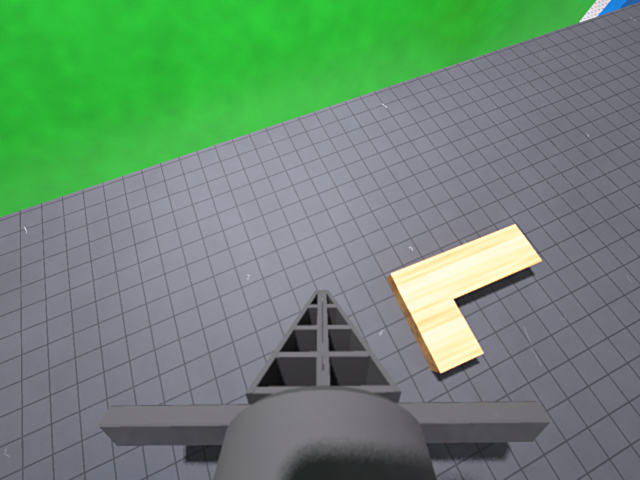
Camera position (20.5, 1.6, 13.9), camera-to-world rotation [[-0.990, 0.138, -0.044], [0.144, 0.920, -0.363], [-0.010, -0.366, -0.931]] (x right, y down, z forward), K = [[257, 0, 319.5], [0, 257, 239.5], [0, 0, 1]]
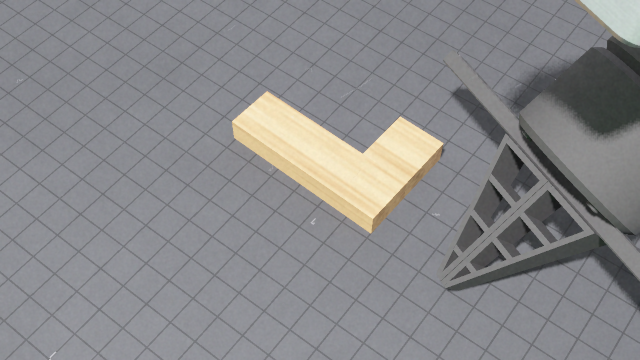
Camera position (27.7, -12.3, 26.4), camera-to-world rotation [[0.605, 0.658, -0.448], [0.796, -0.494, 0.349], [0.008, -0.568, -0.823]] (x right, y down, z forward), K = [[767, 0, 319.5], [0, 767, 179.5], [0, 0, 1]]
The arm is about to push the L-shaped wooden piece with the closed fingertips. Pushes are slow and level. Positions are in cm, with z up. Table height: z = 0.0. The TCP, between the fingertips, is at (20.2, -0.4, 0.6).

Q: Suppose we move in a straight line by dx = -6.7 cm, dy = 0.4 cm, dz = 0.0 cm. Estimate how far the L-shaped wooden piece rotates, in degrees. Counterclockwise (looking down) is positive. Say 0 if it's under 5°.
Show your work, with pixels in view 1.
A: The push goes from (322, 298) to (451, 286).
In view 1, it goes mostly right.
The center of mass is at (456, 285).
The push's line passes through the center of mass.
Pushing right, through the center of mass, slides it with almost no turn.
Answer: 0

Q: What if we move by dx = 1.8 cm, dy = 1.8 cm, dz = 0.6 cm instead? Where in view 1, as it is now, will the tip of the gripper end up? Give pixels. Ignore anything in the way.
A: (288, 343)

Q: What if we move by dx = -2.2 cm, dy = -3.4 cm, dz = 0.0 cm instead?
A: (351, 231)

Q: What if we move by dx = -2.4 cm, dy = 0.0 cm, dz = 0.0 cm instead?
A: (368, 292)

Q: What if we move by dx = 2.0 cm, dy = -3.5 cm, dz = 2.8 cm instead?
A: (267, 217)

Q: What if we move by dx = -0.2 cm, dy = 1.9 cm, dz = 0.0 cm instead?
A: (331, 336)
